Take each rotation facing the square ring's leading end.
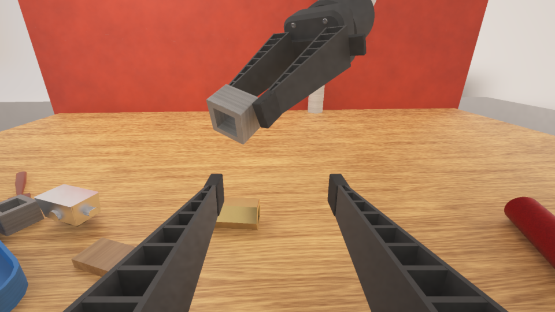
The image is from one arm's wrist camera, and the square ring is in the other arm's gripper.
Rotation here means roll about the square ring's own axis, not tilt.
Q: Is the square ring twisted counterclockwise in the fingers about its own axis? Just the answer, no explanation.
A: no
